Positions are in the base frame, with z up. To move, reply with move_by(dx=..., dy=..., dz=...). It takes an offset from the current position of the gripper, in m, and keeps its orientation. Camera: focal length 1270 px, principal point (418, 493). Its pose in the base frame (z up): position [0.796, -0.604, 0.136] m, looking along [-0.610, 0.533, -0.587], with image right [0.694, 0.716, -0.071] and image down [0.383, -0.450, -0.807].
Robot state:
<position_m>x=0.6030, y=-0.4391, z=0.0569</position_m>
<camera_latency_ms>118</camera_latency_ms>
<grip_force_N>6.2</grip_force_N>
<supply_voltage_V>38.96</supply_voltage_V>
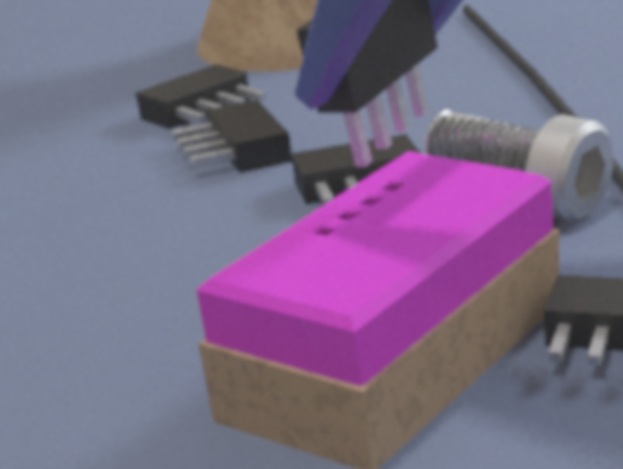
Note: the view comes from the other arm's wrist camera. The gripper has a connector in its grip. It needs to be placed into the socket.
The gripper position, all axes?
x=0.6030, y=-0.4391, z=0.0569
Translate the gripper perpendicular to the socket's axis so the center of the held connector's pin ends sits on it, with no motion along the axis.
move_by(dx=-0.0011, dy=-0.0103, dz=0.0000)
